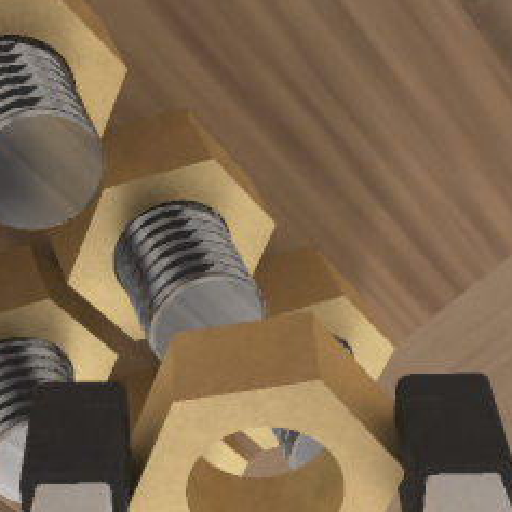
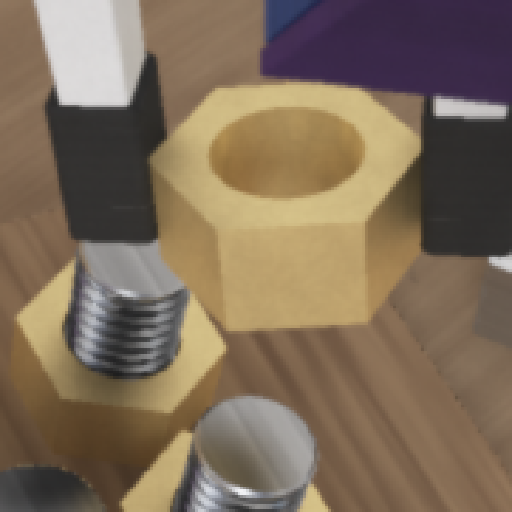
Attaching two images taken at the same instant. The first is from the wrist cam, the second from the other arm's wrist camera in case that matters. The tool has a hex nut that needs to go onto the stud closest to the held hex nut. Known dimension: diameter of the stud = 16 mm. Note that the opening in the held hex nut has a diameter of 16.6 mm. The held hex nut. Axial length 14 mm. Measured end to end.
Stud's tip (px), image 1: (209, 327)
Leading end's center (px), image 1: (260, 418)
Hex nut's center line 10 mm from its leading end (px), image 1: (264, 471)
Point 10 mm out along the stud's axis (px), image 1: (232, 375)
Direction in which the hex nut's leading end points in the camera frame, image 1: [-0.03, -0.61, 0.79]
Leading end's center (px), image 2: (293, 254)
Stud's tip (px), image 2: (256, 443)
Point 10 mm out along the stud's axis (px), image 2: (273, 394)
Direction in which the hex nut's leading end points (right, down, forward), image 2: [0.03, 0.67, 0.74]
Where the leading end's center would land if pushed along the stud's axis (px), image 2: (249, 395)
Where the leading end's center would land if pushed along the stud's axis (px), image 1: (193, 284)
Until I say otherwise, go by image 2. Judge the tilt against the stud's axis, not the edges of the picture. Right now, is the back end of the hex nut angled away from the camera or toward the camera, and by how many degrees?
Away from the camera, 5 degrees
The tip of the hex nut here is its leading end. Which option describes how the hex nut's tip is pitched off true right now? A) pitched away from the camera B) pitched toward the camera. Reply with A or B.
B
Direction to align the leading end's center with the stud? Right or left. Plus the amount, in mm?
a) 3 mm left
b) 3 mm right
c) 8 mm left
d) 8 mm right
b
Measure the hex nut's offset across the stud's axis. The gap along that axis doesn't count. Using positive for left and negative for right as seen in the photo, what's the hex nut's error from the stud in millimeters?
+3 mm
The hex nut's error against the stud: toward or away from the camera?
Away
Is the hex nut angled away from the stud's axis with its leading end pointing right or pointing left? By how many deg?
Right, 17°
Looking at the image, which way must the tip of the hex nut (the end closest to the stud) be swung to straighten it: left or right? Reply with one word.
left
